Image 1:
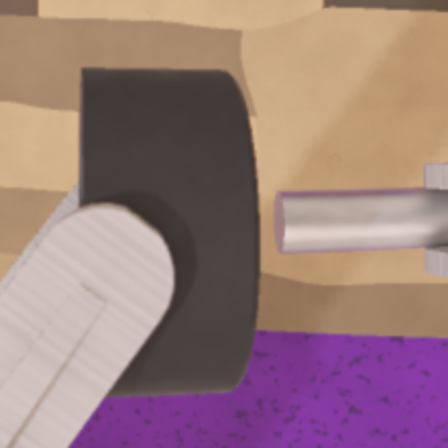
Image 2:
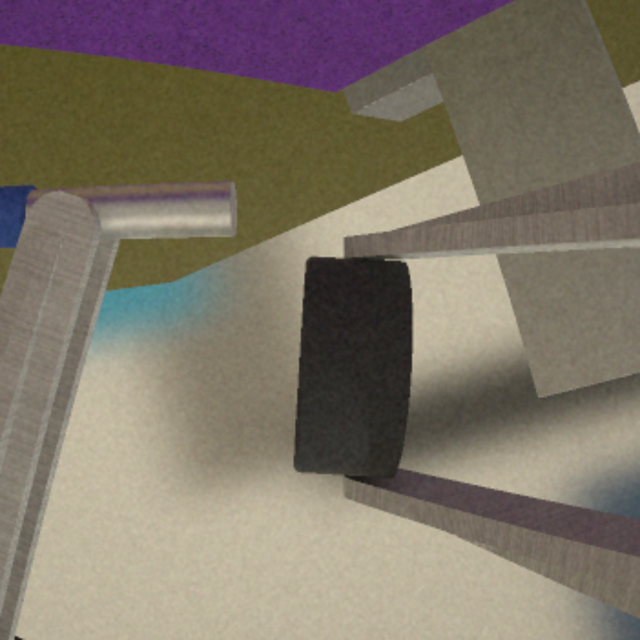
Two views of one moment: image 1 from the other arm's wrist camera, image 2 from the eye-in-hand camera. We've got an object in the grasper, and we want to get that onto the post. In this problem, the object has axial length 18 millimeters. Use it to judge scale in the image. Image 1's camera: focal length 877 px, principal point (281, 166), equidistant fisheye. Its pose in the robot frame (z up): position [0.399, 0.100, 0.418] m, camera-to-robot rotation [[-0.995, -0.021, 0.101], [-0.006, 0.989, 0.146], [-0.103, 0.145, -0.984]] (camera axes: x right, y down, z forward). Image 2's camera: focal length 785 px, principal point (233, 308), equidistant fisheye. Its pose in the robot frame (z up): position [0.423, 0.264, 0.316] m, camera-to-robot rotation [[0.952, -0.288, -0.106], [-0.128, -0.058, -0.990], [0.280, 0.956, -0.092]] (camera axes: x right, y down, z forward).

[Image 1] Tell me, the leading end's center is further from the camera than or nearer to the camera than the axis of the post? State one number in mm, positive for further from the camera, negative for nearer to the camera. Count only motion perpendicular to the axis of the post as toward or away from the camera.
-28
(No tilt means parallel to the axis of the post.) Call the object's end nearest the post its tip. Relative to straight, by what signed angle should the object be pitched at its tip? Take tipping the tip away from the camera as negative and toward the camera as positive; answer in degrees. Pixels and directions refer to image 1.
+3.8°
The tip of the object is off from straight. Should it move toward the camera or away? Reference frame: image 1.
toward
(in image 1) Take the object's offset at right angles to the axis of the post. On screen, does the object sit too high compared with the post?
No
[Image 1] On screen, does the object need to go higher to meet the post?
Yes
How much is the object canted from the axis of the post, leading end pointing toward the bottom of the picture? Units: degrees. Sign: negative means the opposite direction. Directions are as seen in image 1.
0.9
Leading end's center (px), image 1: (226, 230)
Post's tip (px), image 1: (278, 222)
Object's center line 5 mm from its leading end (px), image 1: (185, 231)
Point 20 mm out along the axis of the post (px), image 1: (148, 225)
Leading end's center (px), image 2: (300, 364)
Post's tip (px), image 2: (233, 208)
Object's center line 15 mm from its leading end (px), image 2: (383, 368)
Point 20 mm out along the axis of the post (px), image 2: (347, 206)
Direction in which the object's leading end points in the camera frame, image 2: [-0.99, -0.05, 0.10]
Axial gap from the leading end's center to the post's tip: 11 mm
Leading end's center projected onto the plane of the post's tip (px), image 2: (237, 364)
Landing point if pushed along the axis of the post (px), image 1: (319, 227)
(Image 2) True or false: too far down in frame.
True
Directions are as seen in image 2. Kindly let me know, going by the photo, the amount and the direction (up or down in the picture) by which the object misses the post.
Down, 28 mm
